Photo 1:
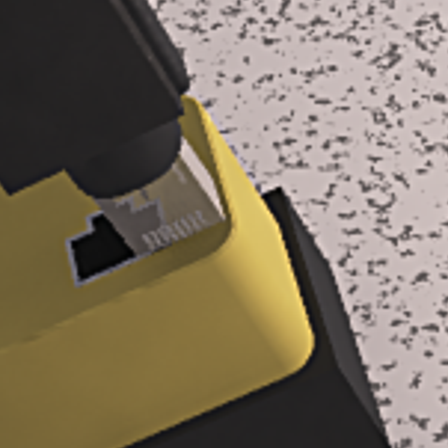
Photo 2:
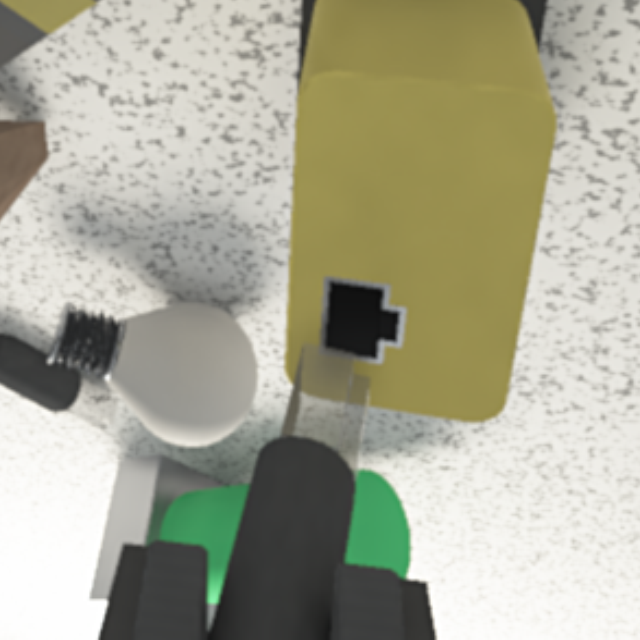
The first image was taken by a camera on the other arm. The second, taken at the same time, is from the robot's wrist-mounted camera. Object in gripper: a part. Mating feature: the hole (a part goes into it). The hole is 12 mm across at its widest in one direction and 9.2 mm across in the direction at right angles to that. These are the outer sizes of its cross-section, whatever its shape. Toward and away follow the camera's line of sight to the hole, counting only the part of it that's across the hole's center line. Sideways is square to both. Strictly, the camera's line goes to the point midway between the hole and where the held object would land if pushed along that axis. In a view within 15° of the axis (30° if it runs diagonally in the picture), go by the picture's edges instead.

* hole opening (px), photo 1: (118, 242)
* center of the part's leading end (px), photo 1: (176, 219)
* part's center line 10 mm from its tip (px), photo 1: (144, 176)
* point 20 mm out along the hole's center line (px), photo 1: (48, 146)
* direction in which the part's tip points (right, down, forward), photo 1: [0.39, 0.51, 0.77]
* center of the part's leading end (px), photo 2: (326, 380)
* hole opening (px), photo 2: (353, 320)
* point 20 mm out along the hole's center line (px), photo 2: (345, 451)
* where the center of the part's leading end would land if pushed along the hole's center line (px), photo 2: (328, 365)
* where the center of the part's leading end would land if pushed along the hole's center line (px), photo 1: (184, 230)
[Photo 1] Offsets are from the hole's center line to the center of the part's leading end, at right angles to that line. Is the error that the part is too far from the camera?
No
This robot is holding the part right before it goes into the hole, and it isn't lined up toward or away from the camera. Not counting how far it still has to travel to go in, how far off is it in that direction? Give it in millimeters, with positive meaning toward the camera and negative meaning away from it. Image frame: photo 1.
+4.9 mm
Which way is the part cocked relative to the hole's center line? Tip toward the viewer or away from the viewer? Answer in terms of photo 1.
away
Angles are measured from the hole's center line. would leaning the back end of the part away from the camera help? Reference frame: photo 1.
yes
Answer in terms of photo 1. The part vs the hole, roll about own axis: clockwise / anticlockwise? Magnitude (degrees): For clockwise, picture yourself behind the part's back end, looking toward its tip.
0 degrees
